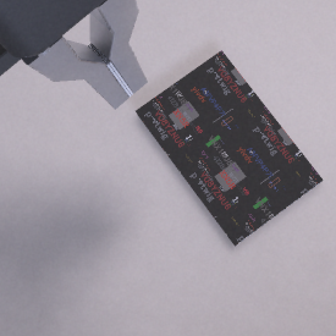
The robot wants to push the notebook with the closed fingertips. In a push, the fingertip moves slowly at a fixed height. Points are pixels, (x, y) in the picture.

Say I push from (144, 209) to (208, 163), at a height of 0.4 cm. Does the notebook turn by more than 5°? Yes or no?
No
